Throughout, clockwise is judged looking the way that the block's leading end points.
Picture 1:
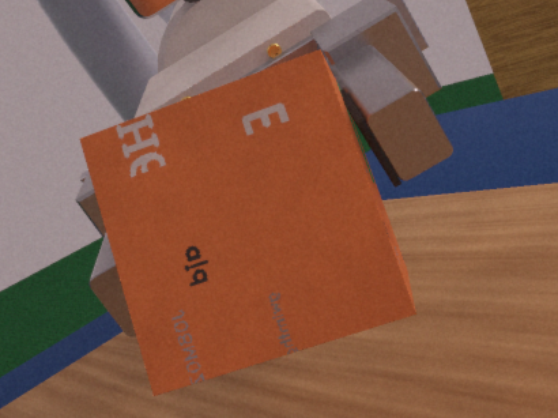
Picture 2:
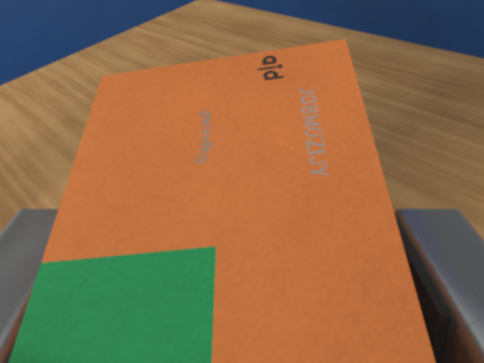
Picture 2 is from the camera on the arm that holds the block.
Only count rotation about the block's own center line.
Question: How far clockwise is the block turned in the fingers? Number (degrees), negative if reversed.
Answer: -11
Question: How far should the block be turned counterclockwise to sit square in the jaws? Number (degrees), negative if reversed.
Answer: -11
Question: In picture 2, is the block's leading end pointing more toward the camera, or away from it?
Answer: Away
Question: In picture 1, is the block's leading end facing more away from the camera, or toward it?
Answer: Toward
